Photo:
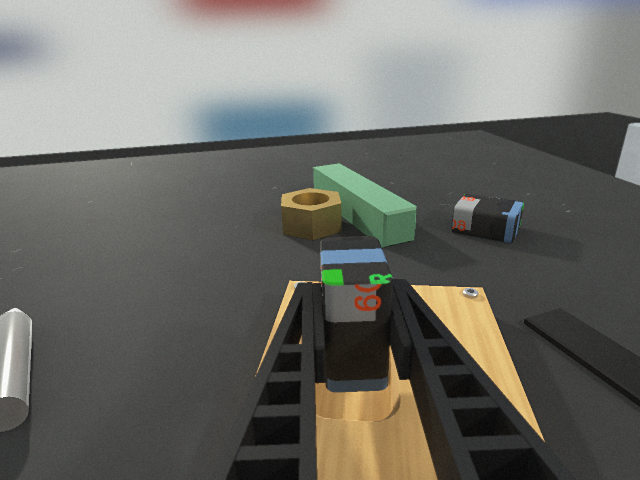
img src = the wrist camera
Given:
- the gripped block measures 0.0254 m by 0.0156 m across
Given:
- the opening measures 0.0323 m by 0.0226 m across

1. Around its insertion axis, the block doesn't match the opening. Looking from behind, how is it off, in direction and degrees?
Counter-clockwise by 8°
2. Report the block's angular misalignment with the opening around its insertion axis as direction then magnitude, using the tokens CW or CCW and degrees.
CCW 8
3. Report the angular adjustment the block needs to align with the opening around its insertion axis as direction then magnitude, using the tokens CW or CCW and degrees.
CW 8
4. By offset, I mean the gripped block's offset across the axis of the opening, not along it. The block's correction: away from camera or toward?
Away from the camera.
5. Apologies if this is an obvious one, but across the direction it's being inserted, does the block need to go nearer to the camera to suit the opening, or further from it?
further
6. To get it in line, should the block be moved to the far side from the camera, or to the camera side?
To the far side from the camera, 6 mm.
